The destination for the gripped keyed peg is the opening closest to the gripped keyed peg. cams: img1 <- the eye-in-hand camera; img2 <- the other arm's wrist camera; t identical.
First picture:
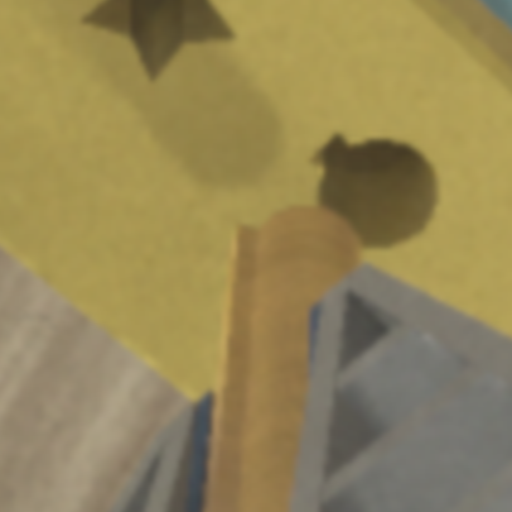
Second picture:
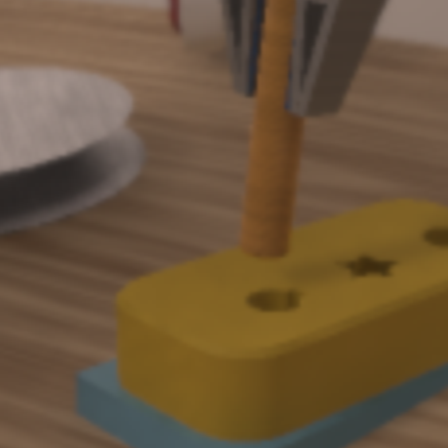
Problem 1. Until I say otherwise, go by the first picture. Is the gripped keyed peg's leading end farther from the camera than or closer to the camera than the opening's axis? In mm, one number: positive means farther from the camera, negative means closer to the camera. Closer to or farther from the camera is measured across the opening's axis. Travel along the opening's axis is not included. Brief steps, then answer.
The first picture: leading end at (305, 255), opening at (378, 194)
The second picture: leading end at (263, 251), opening at (274, 300)
Let g be the gap along the axis, d the offset away from the first picture's camera, and s the offset to the right in the first picture
s ≈ -6.3 mm
In the first picture it looks 3.4 mm out along the axis: 0.42 g + 0.91 d + 0.04 s = 3.4
In the second picture it looks 8.2 mm out along the axis: 0.92 g - 0.05 d - 0.39 s = 8.2
Solving: g = 6.3 mm, d = 1.1 mm
So: 1.1
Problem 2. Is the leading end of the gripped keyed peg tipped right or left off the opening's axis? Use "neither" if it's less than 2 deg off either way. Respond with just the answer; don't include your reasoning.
Right
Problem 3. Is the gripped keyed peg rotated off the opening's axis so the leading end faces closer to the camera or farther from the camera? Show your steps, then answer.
If it were straight, the gripped keyed peg would be seen about 26° from end-on
It's seen about 21° from end-on
Its tail end leans 26 - 21 = 5° closer to the camera, so its leading end points farther from the camera
So: Farther
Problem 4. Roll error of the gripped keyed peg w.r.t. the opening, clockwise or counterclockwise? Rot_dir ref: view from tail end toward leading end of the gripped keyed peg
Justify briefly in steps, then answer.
Across its leading end, its midline runs from (250, 238) to (361, 272)
Matched to the opening, that would run from (263, 217) to (347, 292)
So it's rolled about 26° counterclockwise
So: Counterclockwise
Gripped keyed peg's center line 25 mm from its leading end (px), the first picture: (304, 387)
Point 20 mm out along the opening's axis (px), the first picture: (404, 309)
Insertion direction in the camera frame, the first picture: [-0.09, -0.42, 0.90]
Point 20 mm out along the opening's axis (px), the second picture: (276, 186)
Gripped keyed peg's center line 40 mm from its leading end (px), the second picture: (291, 18)
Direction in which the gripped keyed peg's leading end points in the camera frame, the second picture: [-0.13, 0.92, 0.38]
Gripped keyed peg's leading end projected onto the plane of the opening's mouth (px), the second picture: (263, 285)
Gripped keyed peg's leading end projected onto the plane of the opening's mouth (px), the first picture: (300, 221)
